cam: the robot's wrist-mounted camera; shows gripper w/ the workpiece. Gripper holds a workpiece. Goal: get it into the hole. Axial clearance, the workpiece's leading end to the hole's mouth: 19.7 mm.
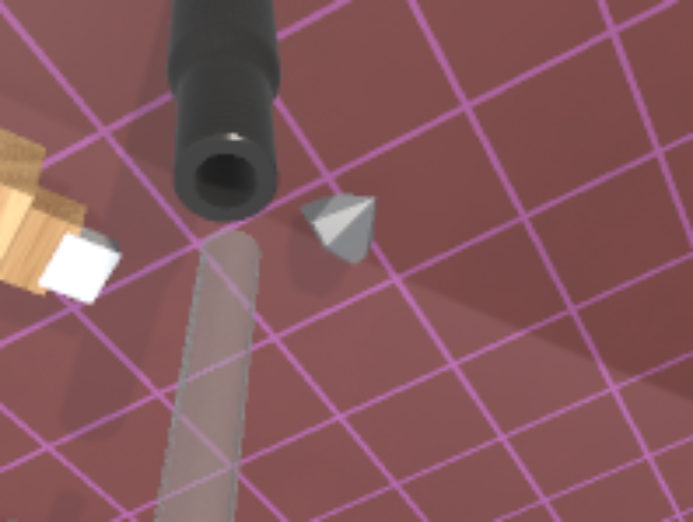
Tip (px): [230, 252]
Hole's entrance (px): [226, 181]
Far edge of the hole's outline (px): [226, 207]
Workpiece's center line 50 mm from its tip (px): [196, 509]
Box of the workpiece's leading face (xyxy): [201, 229, 260, 274]
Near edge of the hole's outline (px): [225, 153]
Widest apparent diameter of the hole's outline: 65 px
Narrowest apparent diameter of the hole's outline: 54 px
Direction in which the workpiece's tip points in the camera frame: [-0.05, -0.63, 0.77]
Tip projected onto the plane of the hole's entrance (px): [229, 184]
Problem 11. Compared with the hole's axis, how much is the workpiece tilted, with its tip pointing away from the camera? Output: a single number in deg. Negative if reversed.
-2
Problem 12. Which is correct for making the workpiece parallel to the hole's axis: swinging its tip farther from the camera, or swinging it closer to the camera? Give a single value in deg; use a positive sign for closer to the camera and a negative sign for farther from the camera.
-2
